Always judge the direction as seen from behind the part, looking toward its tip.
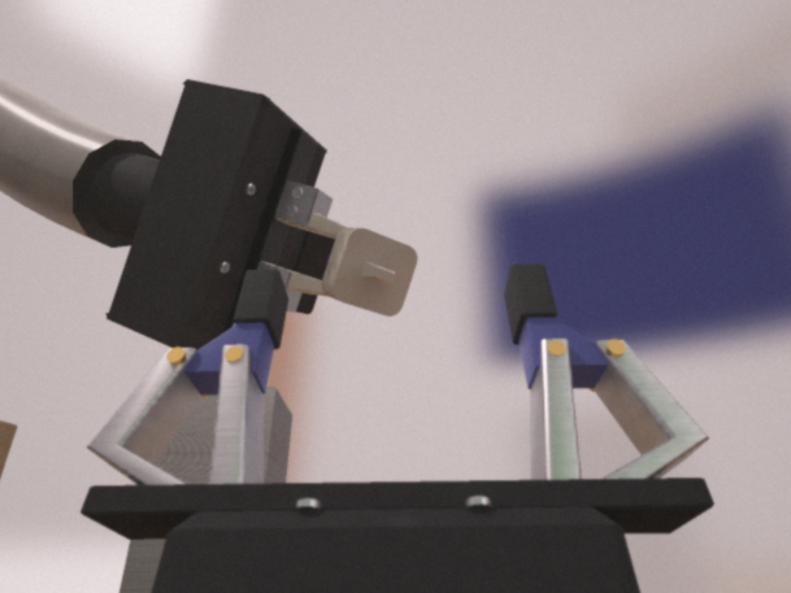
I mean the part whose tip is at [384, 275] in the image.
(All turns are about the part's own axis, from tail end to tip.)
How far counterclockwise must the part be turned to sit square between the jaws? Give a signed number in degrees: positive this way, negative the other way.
0
